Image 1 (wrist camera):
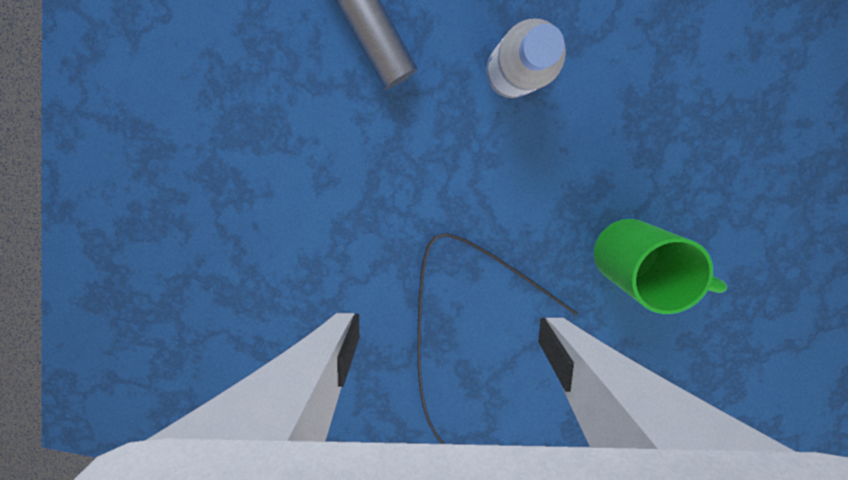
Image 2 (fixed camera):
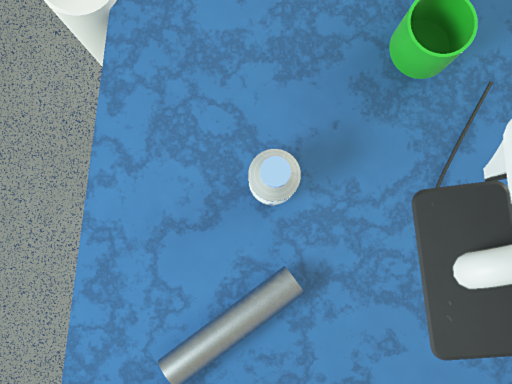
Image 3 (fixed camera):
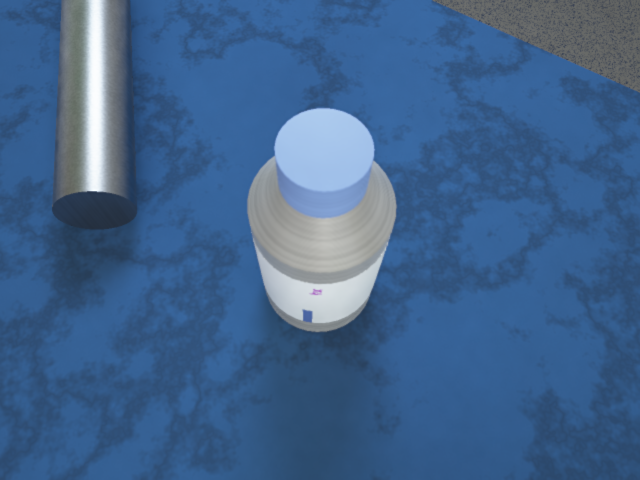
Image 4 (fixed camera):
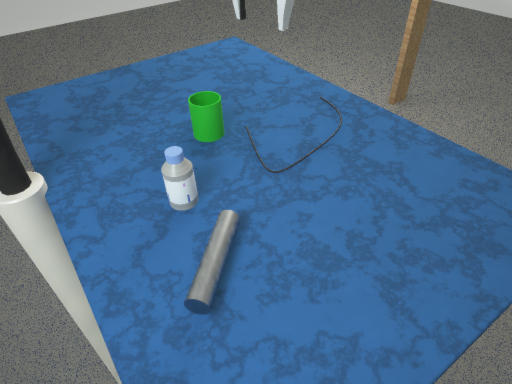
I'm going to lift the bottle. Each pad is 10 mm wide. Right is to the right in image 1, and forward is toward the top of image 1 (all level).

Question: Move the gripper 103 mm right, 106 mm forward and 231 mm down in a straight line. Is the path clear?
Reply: No
